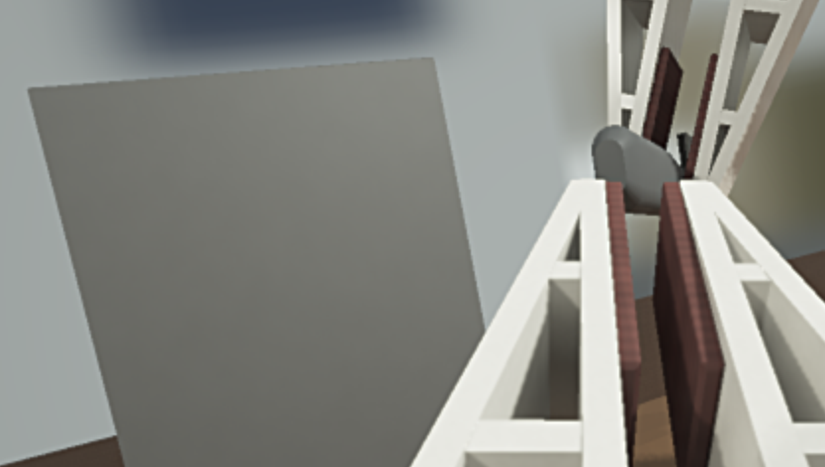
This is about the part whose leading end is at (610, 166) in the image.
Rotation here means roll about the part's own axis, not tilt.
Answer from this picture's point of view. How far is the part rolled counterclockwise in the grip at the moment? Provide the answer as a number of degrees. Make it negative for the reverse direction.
20
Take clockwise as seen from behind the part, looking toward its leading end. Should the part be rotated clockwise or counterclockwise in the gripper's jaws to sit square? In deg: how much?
counterclockwise, 20 deg
